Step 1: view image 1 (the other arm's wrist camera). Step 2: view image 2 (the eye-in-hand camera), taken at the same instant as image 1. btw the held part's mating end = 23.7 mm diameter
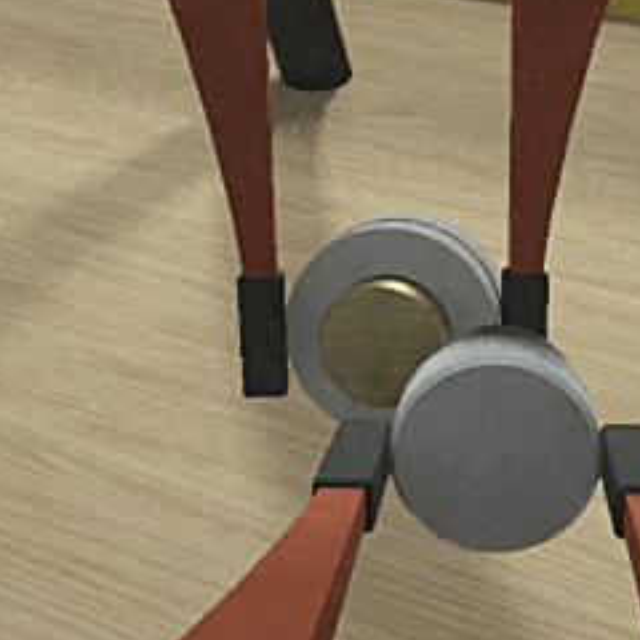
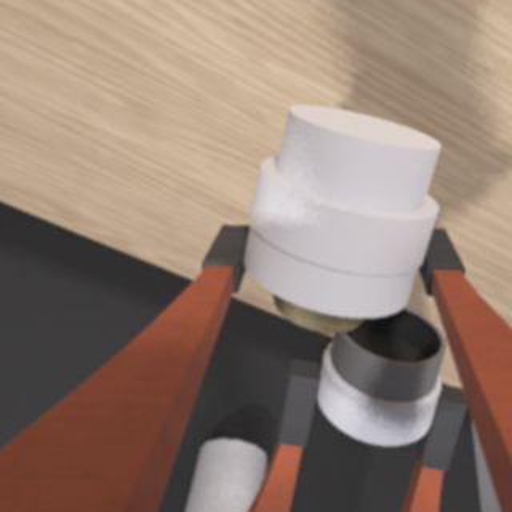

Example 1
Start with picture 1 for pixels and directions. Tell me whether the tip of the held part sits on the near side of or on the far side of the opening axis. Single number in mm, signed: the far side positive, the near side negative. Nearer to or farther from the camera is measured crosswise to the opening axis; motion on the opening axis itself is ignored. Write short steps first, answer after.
Picture 1: tip at (381, 348), opening at (496, 405)
Picture 2: tip at (317, 307), opening at (391, 330)
Let g be the gap along the axis, d the offset away from picture 1's camera, and s the offset to the right in picture 1
s ≈ -22.2 mm
In picture 1 it looks 9.9 mm out along the axis: 0.34 g - 0.92 d - 0.18 s = 9.9
In picture 2 it looks 0.4 mm out along the axis: 0.86 g + 0.47 d + 0.21 s = 0.4
Solving: g = 7.8 mm, d = -3.5 mm
So: -3.5

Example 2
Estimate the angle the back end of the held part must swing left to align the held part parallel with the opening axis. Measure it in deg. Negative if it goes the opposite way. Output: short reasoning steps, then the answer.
Tip at (381, 348)
30 mm back along its center line: (406, 313)
If it were straight, that would be at (398, 307)
The difference has a component of 9.0 px right
At about 4.74 px/mm, that's 9.0 / 4.74 = 1.9 mm
Its back end leans asin(1.9 / 30) = 4° that way, so its tip points left
So: +4

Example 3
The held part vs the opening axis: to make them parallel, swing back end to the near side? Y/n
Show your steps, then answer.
Tip at (381, 348)
30 mm back along its center line: (406, 313)
If it were straight, that would be at (398, 307)
The difference has a component of 4.2 px to the far side
At about 4.56 px/mm, that's 4.2 / 4.56 = 0.9 mm
Its back end leans asin(0.9 / 30) = 2° that way, so its tip points to the near side
So: yes

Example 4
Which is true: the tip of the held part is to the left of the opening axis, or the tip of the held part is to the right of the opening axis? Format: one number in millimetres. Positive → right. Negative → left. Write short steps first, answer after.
Tip at (381, 348), opening at (496, 405)
Gap along the axis ≈ 7.6 mm
Pushed straight in, it lands at (375, 361)
Its miss has a component of 127.4 px left
Scale that way ≈ 5.75 px/mm
Offset = 127.4 / 5.75 = 22.2 mm
So: -22.2
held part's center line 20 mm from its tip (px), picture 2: (336, 234)
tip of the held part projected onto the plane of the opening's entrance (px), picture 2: (312, 333)

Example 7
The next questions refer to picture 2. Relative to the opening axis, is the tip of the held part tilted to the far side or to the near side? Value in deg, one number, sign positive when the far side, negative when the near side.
-3

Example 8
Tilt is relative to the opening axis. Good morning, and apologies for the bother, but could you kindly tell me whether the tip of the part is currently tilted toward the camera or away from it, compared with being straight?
Toward
